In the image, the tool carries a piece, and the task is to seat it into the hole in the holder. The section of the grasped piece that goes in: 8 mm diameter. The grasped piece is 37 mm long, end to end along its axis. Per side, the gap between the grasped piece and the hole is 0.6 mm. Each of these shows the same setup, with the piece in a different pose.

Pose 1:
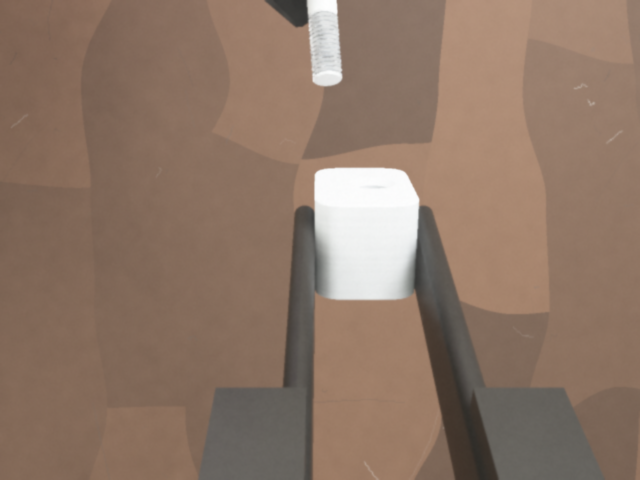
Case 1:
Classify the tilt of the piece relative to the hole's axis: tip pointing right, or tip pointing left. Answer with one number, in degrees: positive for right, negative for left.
5
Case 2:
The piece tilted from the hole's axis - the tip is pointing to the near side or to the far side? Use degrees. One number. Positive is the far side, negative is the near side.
-31
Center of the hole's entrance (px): (372, 183)

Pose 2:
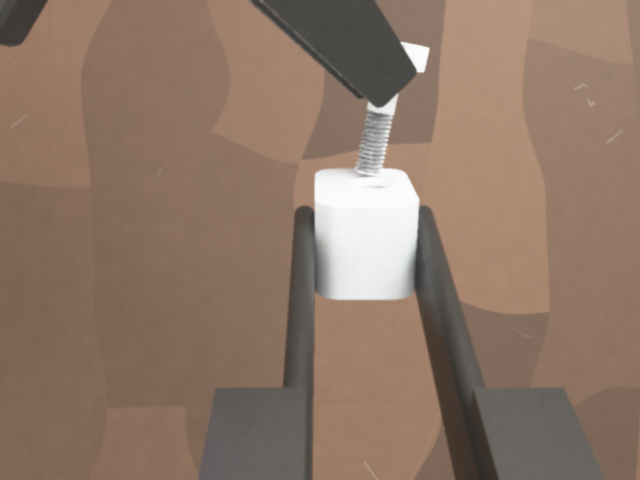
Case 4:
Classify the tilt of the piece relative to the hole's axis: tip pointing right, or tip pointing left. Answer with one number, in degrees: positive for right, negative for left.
-10
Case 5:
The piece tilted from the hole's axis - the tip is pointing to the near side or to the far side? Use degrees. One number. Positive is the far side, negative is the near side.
-2
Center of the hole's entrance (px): (372, 183)

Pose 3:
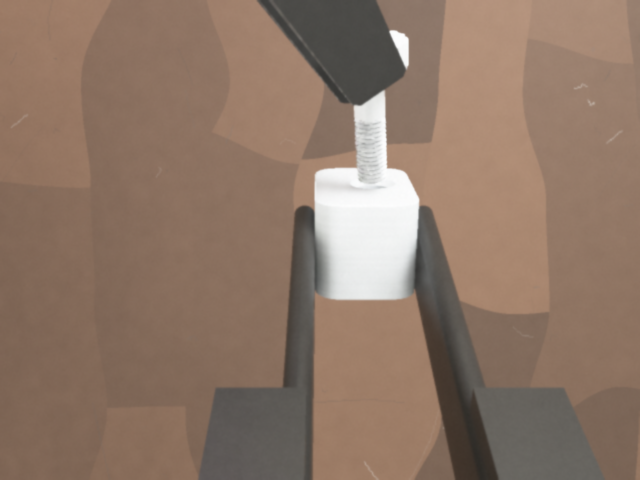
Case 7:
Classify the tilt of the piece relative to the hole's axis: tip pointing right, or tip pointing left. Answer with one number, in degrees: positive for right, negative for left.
3
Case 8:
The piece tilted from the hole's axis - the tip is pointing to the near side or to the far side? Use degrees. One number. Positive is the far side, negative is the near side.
14
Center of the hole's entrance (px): (372, 183)

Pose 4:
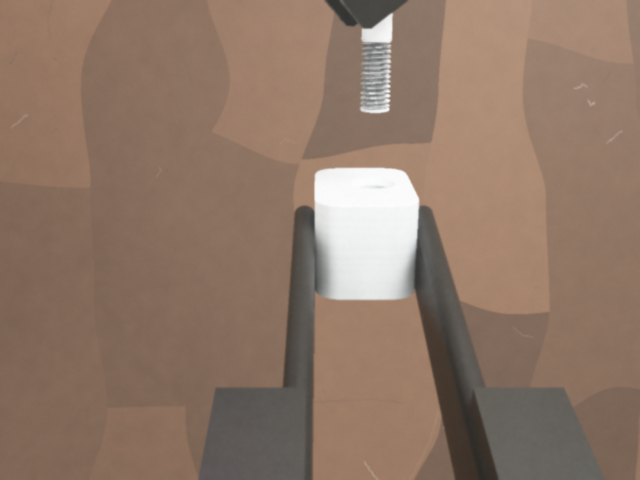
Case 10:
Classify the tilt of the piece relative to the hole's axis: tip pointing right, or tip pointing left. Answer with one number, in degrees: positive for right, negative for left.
0
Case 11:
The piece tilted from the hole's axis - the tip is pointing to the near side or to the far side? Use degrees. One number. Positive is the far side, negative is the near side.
0
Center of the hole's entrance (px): (372, 183)
